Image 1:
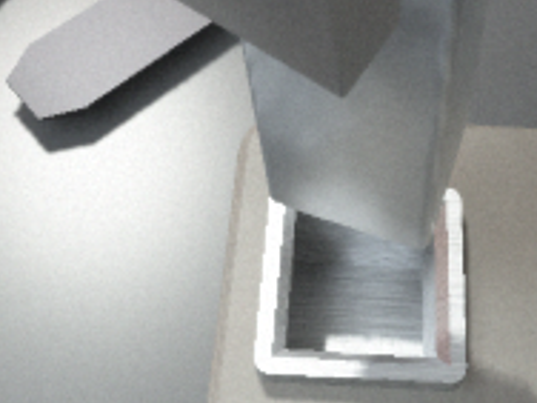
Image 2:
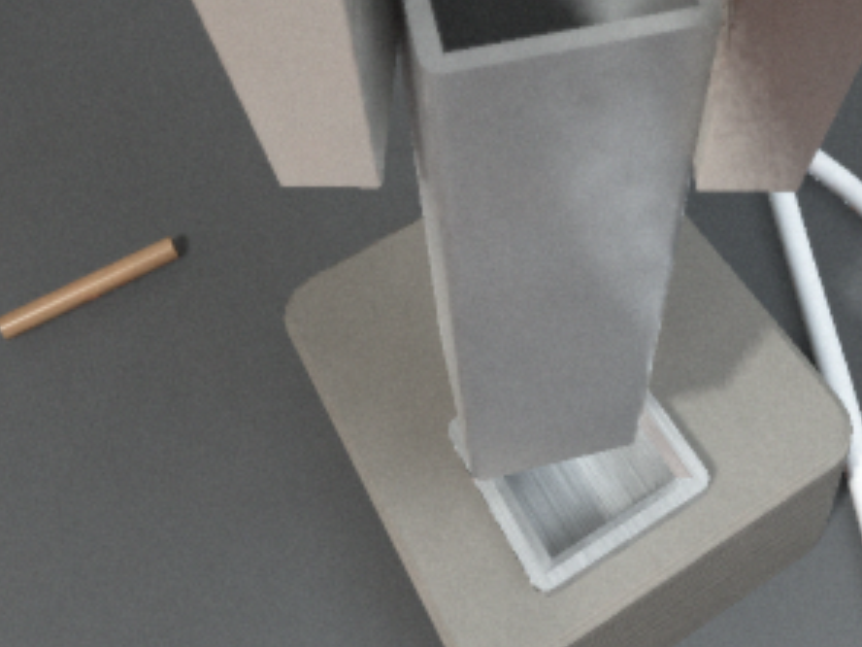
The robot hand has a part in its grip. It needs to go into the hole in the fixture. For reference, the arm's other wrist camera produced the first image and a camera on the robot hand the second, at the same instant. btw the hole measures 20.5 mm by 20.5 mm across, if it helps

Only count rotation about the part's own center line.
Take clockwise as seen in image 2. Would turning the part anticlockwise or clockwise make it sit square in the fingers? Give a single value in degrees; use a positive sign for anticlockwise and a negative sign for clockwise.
-14.7

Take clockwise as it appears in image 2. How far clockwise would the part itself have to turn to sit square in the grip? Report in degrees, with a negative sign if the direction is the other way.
14.7

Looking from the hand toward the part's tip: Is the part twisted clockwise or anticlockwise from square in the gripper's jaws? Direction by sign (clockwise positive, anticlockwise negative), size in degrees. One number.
-14.7
